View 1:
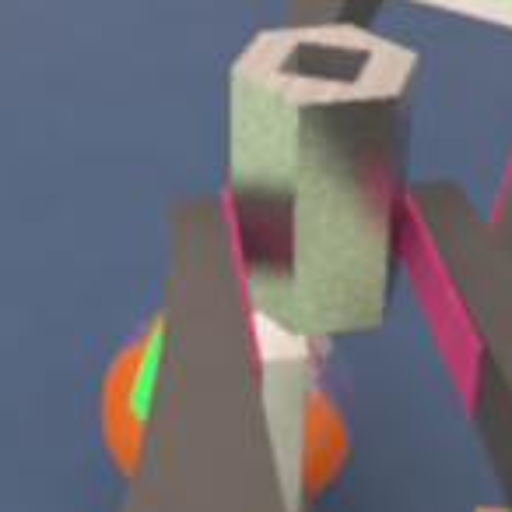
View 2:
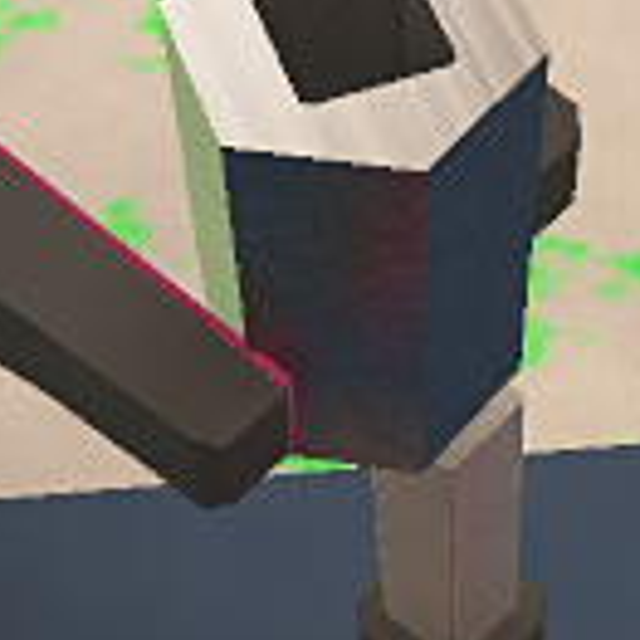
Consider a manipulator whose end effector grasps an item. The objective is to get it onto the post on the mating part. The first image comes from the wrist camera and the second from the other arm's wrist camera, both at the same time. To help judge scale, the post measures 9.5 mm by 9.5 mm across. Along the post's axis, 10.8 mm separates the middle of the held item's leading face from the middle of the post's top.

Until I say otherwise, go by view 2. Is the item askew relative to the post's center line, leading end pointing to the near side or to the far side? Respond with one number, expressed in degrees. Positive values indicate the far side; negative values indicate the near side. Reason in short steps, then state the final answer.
If it were straight, the item would be seen about 36° from end-on
It's seen about 35° from end-on
Its top leans 36 - 35 = 1° to the near side, so its leading end points to the far side
Answer: 1
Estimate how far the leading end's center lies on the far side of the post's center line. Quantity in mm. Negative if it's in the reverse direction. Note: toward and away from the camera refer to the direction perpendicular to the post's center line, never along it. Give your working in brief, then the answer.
View 2: leading end at [364, 350], post at [444, 401]
View 1: leading end at [317, 283], post at [270, 335]
Let g be the gap along the axis, d the offset away from view 2's camera, and s the offset to the right in view 2
s ≈ -5.9 mm
In view 2 it looks 4.1 mm out along the axis: 0.56 g + 0.83 d + 0.03 s = 4.1
In view 1 it looks 7.0 mm out along the axis: 0.74 g - 0.55 d + 0.38 s = 7.0
Solving: g = 10.9 mm, d = -2.2 mm
Answer: -2.2
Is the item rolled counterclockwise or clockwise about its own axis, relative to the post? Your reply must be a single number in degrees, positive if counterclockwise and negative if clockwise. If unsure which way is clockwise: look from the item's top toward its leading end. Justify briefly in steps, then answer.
Across its leading end, its midline runs from [235, 390] to [490, 310]
Matched to the post, that would run from [268, 434] to [456, 269]
So it's rolled about 26° clockwise
Answer: -26
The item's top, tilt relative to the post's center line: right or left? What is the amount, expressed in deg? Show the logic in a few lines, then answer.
Leading end at [364, 350]
30 mm back along its center line: [353, 64]
If it were straight, that would be at [336, 58]
The difference has a component of 16.8 px right
At about 16.49 px/mm, that's 16.8 / 16.49 = 1.0 mm
Its top leans asin(1.0 / 30) = 2° that way, so its leading end points left
Answer: Right, 2 deg
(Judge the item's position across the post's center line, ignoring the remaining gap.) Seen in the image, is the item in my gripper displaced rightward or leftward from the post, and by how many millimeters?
Leftward, 5.9 mm
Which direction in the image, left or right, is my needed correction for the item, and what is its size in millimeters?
Right, 5.9 mm
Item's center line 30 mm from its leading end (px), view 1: [324, 85]
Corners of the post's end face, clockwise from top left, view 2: [361, 405], [440, 334], [528, 397], [448, 472]
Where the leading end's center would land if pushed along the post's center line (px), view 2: [372, 429]
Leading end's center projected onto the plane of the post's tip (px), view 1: [313, 344]
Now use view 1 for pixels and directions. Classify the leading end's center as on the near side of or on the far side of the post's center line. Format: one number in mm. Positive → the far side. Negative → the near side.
-1.4
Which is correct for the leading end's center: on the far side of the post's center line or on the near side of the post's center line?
Near side
